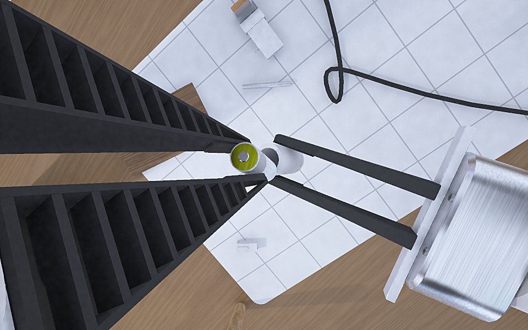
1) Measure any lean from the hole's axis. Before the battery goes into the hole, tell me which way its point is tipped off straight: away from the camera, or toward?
Away
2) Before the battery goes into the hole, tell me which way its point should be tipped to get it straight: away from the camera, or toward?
Toward
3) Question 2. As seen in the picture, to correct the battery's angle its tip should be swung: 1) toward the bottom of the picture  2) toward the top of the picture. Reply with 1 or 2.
2
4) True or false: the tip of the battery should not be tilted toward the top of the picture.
False
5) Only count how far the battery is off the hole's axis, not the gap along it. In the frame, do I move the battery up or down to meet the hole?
up
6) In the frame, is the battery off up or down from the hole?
down
